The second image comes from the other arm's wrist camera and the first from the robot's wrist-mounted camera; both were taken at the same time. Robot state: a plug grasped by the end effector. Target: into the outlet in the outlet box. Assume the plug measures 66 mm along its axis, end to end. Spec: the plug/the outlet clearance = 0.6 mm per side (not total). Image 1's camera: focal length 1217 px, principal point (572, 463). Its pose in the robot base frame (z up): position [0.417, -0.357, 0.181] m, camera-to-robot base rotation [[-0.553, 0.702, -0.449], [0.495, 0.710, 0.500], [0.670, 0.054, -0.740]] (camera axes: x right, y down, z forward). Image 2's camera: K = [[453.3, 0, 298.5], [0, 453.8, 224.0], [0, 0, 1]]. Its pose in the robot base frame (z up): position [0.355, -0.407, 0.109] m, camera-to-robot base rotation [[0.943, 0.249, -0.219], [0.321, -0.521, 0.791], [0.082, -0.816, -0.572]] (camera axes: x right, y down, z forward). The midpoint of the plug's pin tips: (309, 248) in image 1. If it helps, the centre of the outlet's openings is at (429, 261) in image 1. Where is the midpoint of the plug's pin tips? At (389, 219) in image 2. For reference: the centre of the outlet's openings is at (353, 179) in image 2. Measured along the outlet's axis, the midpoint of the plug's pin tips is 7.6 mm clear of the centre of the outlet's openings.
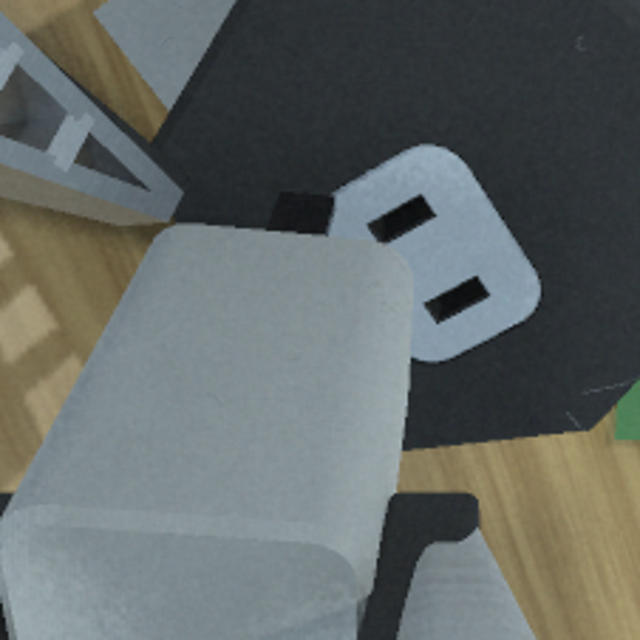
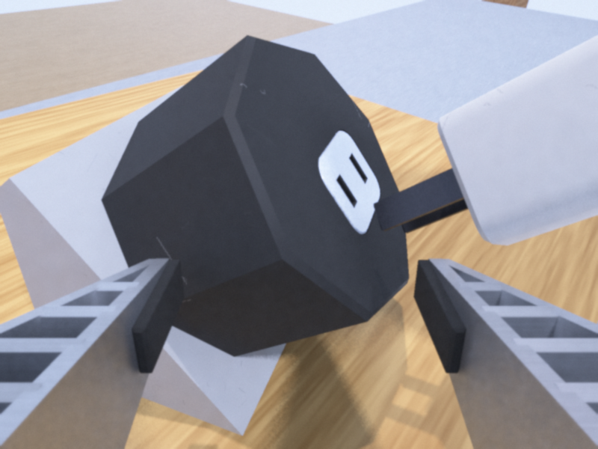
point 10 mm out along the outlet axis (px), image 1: (422, 297)
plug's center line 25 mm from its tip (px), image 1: (275, 356)
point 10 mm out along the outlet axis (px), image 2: (388, 162)
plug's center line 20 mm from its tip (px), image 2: (475, 183)
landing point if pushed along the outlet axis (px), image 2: (361, 230)
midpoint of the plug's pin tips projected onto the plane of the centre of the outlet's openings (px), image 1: (319, 222)
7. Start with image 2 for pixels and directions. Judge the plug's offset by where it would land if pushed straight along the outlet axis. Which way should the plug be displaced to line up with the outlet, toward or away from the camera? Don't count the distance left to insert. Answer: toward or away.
away
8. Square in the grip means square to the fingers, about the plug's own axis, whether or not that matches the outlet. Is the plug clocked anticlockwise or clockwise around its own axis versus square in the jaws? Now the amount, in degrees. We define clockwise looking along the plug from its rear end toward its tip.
7 degrees clockwise
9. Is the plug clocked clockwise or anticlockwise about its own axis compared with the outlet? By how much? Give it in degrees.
37 degrees clockwise
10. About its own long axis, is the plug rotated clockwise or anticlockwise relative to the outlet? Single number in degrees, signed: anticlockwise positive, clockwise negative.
-37
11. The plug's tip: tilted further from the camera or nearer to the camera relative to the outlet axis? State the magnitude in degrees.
1 degree nearer
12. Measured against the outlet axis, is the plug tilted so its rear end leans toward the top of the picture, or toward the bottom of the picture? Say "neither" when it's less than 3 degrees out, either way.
neither
